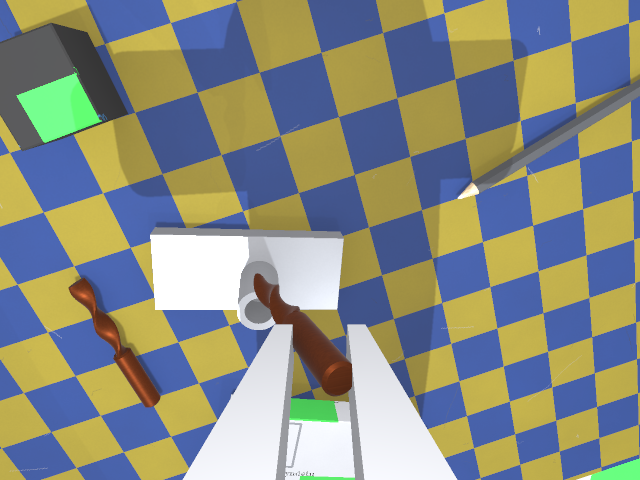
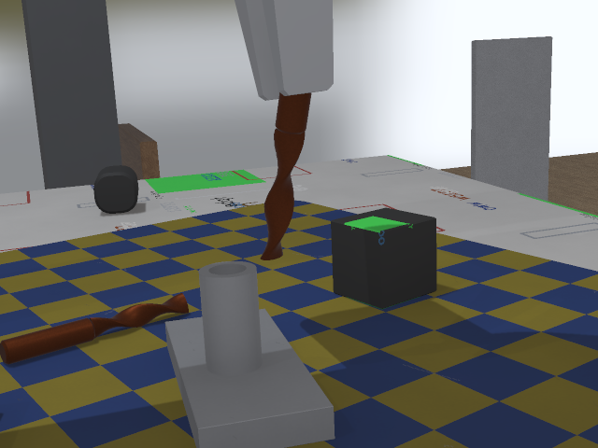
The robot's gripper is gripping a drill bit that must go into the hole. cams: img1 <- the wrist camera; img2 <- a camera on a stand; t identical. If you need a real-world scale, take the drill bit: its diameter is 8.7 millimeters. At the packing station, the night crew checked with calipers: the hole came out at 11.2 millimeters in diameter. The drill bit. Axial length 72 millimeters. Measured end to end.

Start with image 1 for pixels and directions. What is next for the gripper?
Swing the drill bit's rear end 14° left and 7° farther from the camera, pivoting on its leading end. Move the drill bit 13.4 mm farther from the camera. Then slide it straight in.

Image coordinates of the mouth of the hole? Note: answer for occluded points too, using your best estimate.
[259, 311]

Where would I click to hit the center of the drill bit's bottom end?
[261, 282]

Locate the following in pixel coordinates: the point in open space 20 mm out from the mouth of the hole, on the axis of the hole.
[258, 339]

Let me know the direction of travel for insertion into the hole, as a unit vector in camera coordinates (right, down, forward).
[-0.13, -0.34, 0.93]

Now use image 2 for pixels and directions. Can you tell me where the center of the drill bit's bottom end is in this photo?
[271, 256]

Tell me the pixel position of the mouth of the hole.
[227, 269]

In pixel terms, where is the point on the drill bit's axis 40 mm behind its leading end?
[290, 129]

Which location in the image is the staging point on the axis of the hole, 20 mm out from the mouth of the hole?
[222, 203]

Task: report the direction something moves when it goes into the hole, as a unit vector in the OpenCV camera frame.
[0.04, 0.97, 0.24]

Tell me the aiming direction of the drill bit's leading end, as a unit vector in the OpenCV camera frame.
[-0.15, 0.89, 0.42]

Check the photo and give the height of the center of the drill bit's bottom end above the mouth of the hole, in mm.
2.5 mm

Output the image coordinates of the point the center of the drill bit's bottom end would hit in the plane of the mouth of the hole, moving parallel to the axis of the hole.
[272, 264]

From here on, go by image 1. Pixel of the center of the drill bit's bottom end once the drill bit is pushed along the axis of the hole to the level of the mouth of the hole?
[261, 279]

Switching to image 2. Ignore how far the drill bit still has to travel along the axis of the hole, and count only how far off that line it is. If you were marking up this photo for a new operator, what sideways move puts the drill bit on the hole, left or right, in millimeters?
Left, 13.3 mm
